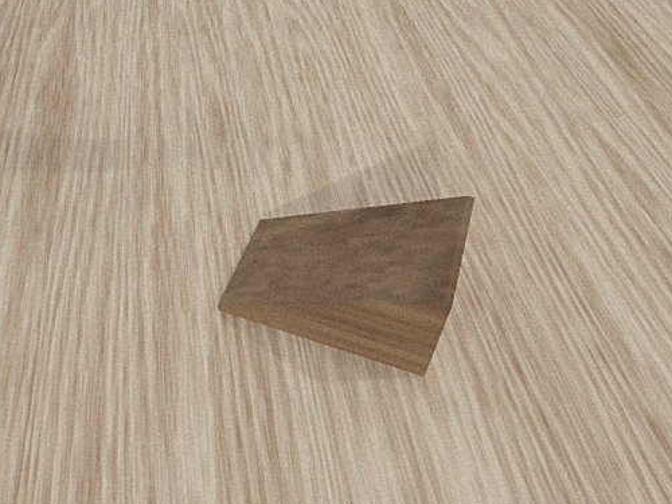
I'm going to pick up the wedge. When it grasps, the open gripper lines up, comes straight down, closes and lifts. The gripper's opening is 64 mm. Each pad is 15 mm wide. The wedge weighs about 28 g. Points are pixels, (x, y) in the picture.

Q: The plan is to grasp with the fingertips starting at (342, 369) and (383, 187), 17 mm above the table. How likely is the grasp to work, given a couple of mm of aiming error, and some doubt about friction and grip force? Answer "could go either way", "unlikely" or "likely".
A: likely
